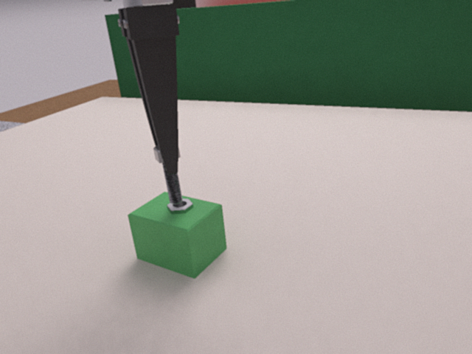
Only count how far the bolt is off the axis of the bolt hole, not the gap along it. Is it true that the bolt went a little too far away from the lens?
No

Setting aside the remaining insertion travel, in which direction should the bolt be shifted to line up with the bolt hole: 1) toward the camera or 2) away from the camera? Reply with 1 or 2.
2

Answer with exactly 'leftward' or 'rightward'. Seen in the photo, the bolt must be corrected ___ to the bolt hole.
rightward

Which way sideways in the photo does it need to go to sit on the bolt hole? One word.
right

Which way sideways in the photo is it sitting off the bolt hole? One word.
left
